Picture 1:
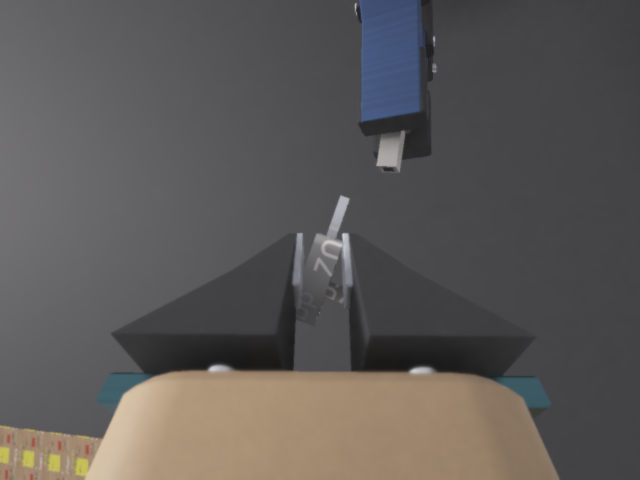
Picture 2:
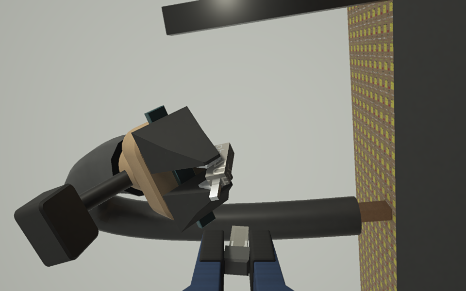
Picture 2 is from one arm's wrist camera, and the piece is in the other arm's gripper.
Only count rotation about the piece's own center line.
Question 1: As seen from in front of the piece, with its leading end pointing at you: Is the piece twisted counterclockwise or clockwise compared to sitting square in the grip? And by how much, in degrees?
6 degrees clockwise
